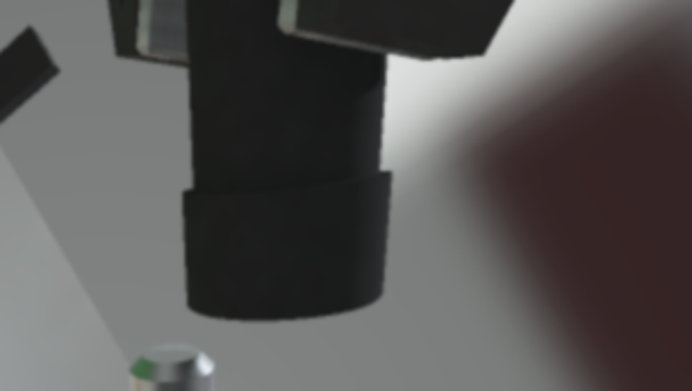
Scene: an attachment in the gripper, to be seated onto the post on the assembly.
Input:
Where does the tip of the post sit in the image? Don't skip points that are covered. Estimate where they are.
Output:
(170, 353)
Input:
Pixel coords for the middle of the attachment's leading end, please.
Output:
(281, 299)
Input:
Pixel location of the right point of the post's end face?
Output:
(199, 352)
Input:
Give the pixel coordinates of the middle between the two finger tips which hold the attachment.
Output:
(278, 56)
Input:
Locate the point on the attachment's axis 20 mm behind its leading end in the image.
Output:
(285, 66)
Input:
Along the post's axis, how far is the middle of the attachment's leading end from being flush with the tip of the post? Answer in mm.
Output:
5.0 mm
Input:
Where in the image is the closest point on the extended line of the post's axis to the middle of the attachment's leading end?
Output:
(169, 306)
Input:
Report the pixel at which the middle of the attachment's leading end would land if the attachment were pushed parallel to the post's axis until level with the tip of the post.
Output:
(279, 347)
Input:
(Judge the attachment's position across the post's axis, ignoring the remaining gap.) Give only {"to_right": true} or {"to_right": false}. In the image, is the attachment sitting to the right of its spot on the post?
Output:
{"to_right": true}
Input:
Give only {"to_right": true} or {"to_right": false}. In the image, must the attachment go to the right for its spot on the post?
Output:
{"to_right": false}
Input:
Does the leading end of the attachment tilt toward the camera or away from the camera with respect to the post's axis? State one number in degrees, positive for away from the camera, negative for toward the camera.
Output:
-3
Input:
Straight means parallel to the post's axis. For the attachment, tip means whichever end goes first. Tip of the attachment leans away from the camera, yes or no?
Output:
No
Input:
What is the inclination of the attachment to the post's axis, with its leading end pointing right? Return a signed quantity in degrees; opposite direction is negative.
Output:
+2
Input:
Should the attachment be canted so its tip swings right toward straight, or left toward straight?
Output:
Left
